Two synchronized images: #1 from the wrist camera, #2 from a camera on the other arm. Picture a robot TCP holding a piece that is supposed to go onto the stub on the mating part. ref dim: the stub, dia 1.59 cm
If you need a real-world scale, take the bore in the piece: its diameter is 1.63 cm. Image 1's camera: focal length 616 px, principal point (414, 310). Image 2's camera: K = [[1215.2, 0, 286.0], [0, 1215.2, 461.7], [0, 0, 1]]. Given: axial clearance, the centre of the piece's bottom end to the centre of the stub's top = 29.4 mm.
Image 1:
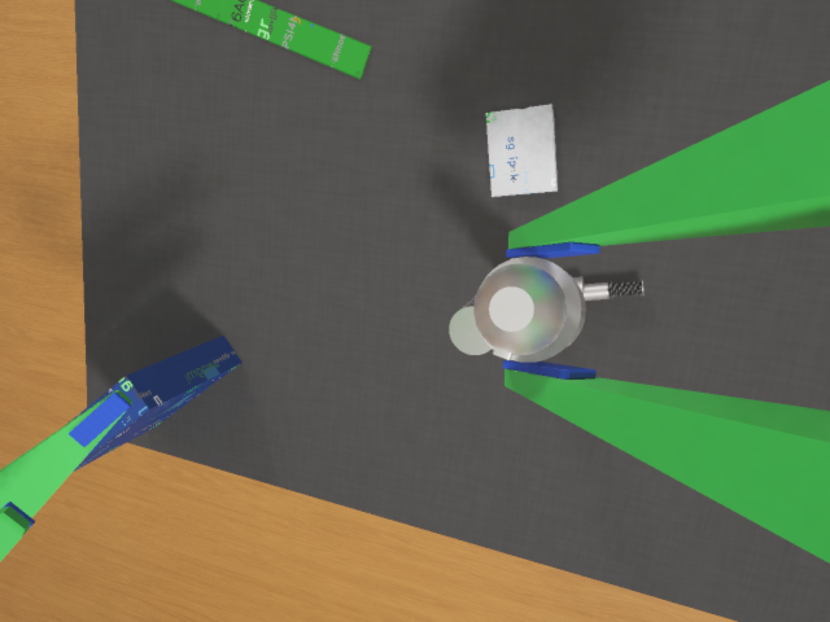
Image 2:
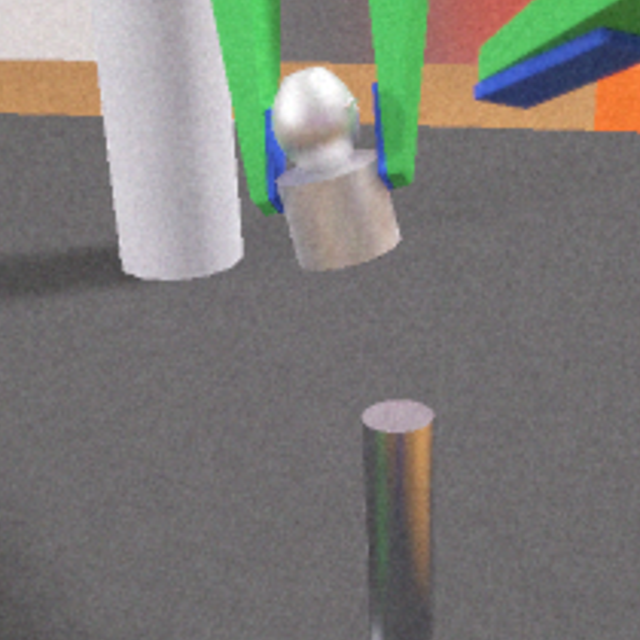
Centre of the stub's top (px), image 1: (473, 331)

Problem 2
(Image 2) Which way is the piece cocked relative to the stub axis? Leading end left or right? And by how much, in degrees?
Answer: 12° right

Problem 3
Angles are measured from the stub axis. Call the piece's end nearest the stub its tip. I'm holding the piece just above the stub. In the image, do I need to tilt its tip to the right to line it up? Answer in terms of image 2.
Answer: No
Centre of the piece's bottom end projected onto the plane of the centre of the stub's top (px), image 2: (354, 369)
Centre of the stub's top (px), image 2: (397, 416)
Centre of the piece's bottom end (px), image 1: (537, 309)
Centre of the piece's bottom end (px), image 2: (349, 251)
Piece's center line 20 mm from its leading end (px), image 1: (526, 309)

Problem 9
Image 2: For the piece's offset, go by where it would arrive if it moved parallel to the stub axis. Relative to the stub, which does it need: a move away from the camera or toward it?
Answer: toward

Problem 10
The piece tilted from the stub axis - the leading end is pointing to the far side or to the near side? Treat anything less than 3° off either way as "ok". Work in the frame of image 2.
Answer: ok

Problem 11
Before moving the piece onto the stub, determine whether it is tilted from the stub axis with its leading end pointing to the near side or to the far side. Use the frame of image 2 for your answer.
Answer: Near side
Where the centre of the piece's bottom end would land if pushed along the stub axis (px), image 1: (550, 289)
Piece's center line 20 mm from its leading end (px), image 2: (327, 167)
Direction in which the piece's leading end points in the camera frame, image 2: [0.27, 0.87, 0.42]
